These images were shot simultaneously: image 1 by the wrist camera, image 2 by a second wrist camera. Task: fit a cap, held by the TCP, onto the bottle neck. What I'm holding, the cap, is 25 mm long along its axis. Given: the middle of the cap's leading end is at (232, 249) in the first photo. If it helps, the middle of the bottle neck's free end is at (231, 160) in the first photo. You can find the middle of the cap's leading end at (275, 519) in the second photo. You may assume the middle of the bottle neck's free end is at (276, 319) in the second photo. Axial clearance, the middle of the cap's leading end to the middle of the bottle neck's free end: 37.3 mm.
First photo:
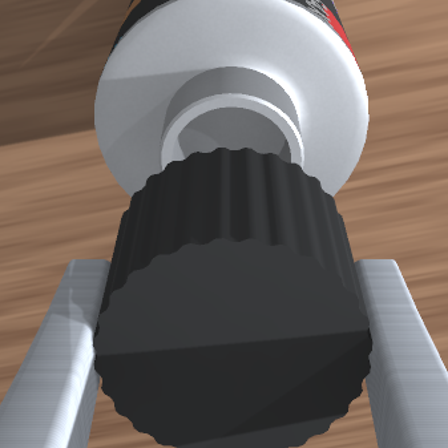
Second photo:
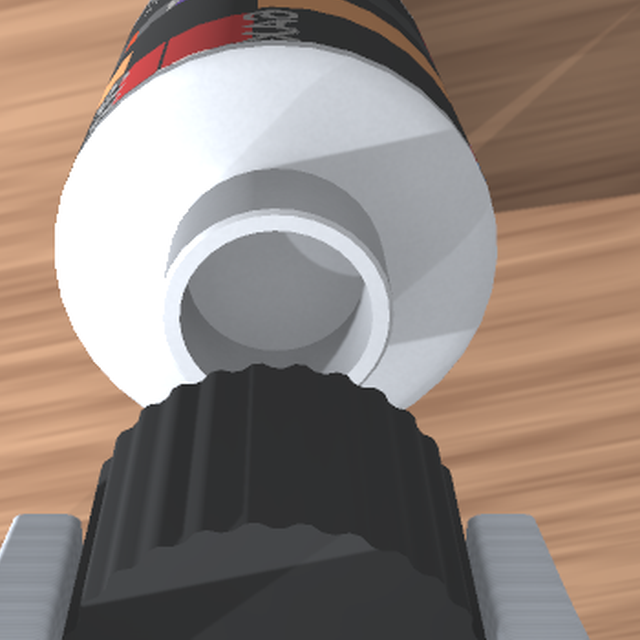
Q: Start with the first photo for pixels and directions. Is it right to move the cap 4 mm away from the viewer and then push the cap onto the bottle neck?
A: Yes. It's already straight, so go ahead.
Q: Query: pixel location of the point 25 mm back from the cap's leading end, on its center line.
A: (233, 356)
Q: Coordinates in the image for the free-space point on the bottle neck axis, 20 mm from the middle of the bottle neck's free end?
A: (231, 213)
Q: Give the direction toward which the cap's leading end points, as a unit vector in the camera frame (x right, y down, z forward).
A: [-0.01, -0.37, 0.93]
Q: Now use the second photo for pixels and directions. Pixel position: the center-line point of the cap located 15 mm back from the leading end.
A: (274, 619)
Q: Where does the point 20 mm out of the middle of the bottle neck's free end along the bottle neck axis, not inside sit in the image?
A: (276, 398)
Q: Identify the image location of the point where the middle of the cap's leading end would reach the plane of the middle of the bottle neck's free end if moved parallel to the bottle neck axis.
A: (275, 347)
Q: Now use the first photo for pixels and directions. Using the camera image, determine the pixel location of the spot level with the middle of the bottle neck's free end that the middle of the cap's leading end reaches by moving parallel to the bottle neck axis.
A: (232, 143)
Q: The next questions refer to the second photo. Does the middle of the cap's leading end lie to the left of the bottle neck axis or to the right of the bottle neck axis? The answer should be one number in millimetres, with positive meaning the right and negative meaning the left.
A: 0
